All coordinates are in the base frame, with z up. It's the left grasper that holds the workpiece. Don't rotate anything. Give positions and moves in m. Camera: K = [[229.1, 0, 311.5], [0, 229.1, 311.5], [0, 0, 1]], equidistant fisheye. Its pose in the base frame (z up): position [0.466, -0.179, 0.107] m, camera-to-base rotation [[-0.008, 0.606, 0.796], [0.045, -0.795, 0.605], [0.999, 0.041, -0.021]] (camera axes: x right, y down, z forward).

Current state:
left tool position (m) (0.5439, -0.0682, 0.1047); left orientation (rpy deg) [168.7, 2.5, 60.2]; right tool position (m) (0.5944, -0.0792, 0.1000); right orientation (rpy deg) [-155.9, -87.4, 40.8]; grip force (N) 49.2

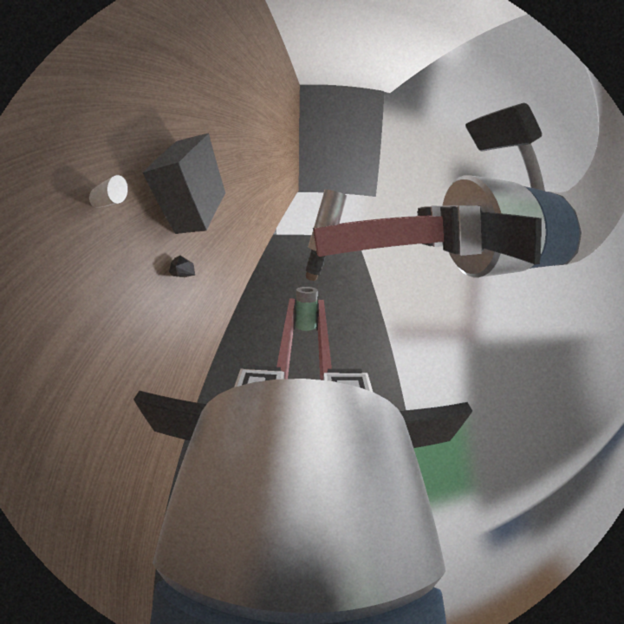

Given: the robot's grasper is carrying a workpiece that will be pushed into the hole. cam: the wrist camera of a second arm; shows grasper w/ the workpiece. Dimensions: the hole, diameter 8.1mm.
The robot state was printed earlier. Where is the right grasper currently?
(0.5944, -0.0792, 0.1000)
